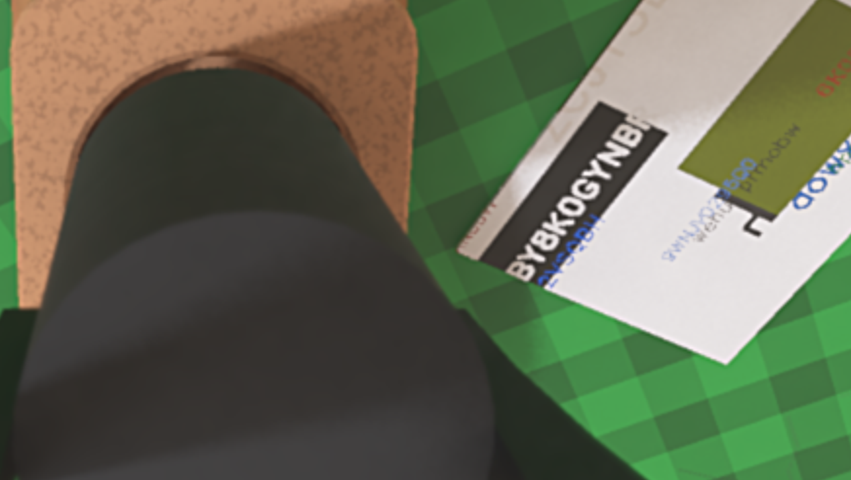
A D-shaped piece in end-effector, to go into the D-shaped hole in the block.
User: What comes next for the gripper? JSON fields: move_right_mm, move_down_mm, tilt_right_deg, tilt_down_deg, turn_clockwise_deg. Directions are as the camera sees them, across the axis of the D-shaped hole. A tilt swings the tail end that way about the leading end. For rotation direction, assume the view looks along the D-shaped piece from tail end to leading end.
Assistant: {"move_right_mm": 0.1, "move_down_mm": 0.1, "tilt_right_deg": 0, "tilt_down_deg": 0, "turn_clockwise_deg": 0}
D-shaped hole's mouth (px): (214,201)
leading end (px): (215,215)
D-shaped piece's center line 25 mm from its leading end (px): (224,271)
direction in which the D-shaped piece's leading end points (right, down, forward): [0.00, -0.32, 0.95]
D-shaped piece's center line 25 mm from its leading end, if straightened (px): (224,273)
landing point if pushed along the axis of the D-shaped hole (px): (213,201)
